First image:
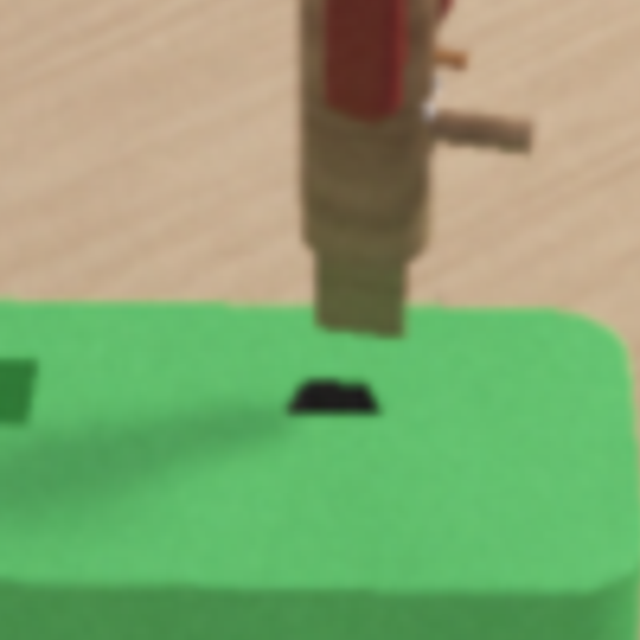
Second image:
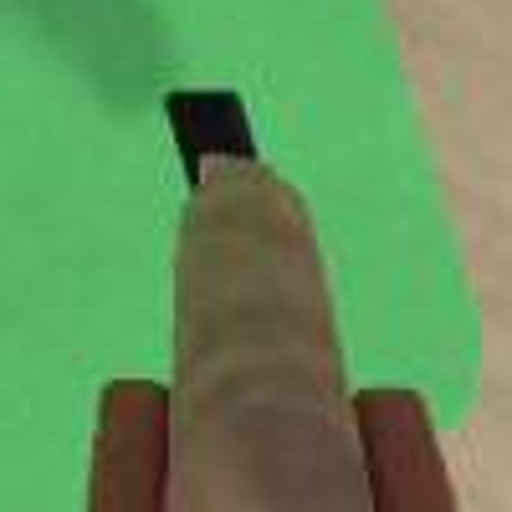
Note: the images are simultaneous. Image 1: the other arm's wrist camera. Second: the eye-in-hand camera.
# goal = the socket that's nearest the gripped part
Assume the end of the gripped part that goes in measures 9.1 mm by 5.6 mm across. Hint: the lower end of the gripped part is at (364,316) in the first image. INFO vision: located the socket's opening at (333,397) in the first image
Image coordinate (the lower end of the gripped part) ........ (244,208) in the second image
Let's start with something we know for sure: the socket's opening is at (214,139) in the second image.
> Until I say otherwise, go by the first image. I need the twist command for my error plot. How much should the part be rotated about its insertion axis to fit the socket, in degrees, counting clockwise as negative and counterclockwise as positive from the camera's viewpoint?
9°

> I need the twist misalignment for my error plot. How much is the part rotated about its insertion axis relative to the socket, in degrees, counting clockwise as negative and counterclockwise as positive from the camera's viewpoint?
-9°

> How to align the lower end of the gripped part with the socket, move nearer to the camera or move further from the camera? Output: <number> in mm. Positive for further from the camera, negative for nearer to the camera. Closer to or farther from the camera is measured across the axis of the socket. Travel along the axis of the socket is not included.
0

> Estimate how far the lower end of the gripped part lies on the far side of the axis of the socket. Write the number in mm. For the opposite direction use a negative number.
0

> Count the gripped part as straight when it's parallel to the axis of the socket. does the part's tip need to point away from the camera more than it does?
no

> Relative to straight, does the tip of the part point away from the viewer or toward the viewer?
away
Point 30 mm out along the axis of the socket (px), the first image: (333,136)
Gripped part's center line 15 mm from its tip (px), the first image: (365,200)
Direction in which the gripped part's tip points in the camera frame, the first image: [0.01, 0.74, 0.67]
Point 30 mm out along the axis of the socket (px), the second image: (291,248)
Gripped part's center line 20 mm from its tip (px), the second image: (253,311)
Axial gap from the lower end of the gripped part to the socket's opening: 10 mm
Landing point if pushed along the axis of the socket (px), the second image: (222,175)
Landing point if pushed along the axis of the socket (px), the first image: (363,399)
